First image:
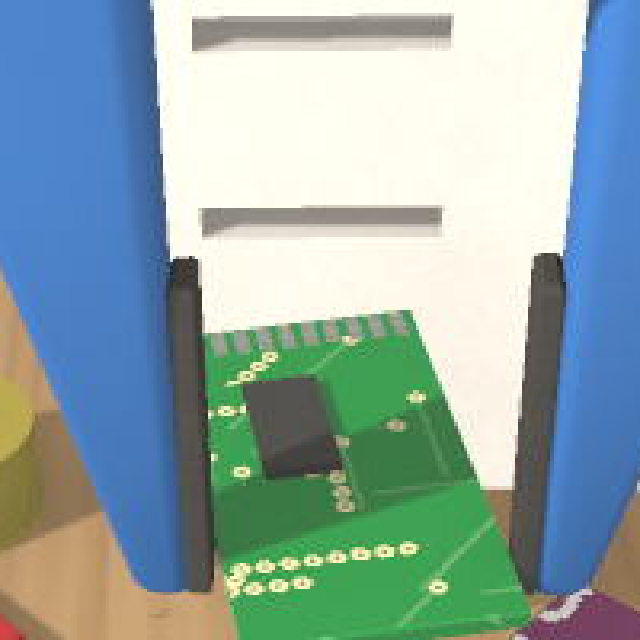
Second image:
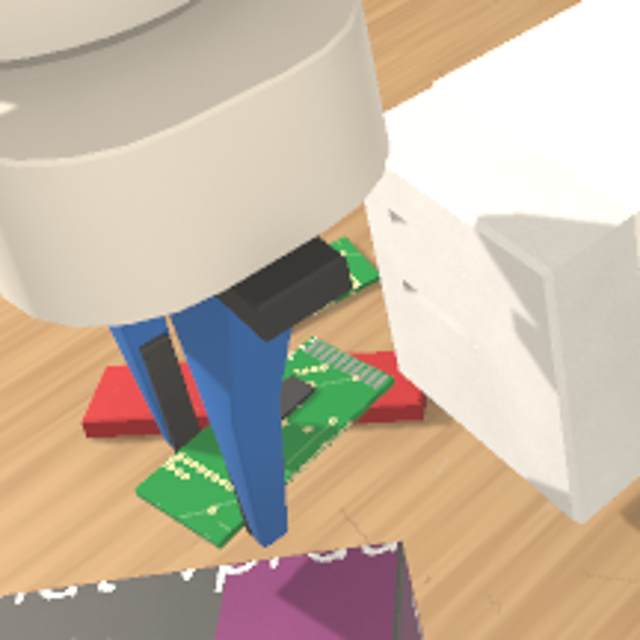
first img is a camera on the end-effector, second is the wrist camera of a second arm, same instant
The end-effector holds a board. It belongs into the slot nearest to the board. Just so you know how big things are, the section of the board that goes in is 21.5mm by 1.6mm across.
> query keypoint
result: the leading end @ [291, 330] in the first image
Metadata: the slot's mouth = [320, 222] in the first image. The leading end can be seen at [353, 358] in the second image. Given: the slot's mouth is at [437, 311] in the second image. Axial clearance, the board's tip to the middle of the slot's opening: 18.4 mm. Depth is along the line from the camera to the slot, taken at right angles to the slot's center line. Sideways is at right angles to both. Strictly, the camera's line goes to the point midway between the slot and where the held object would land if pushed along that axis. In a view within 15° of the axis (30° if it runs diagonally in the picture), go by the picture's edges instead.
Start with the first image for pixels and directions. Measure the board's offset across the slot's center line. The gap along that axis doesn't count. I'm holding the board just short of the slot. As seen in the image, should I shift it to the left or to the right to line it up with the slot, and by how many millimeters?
To the right, 2.2 mm

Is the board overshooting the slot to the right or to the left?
left

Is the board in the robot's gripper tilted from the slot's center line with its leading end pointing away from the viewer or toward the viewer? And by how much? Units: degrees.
Away, 1°

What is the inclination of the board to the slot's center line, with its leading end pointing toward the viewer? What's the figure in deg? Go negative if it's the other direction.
-1

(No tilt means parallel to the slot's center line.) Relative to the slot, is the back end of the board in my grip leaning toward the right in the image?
Yes
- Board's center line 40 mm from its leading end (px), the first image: [381, 618]
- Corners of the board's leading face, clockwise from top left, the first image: [171, 336], [409, 308], [409, 324], [172, 352]
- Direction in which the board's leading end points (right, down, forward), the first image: [-0.13, -0.70, 0.70]
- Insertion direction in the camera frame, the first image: [0.07, -0.72, 0.69]
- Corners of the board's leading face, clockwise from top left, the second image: [313, 335], [394, 376], [395, 383], [314, 341]
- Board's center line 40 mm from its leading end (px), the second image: [186, 509]
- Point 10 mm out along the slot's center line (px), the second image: [396, 339]
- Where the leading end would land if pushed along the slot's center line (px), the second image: [431, 307]
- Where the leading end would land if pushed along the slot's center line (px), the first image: [297, 223]

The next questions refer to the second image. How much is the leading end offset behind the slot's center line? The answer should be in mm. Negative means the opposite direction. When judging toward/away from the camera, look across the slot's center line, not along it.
1.6

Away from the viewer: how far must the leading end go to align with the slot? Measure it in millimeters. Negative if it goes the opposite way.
-1.6

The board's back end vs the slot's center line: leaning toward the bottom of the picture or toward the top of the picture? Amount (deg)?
Down, 8°

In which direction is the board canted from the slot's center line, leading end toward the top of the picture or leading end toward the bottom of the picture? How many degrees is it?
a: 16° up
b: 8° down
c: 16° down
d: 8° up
d
